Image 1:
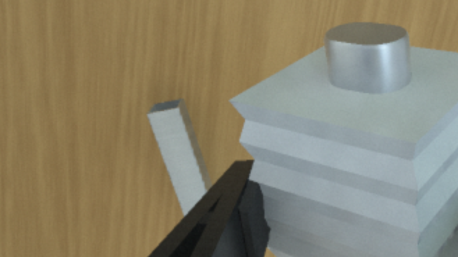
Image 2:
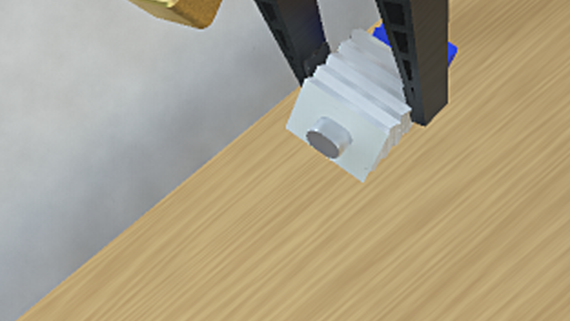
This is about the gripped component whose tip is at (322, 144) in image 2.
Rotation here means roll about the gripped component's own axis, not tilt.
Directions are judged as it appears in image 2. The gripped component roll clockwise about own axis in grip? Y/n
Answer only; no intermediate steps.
Yes
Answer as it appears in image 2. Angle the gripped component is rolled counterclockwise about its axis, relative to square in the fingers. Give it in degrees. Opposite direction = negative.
-31
